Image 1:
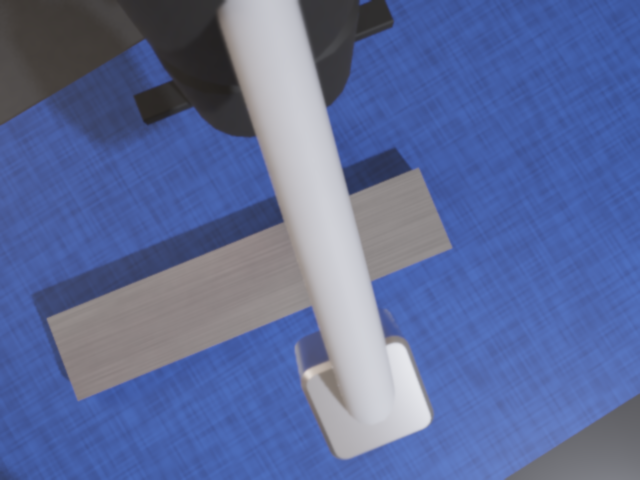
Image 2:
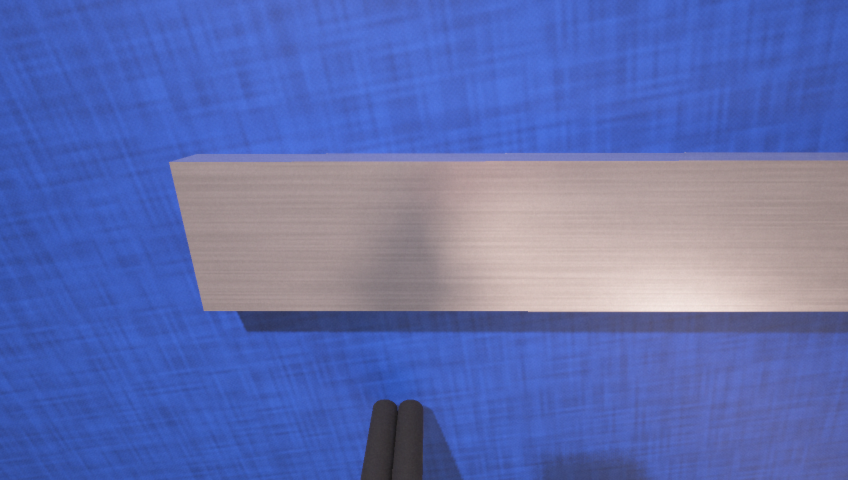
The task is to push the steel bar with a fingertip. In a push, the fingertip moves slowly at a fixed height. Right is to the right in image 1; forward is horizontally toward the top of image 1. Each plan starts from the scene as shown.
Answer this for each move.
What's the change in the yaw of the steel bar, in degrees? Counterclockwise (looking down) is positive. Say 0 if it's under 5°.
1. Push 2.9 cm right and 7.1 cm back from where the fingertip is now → -22
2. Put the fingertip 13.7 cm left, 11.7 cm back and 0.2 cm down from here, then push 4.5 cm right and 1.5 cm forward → 0
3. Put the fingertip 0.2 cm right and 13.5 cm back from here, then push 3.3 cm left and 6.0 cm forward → -20
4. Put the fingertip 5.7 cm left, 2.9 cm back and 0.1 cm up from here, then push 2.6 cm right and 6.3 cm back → 20
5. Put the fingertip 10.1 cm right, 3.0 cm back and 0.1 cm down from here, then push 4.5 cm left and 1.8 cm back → 0
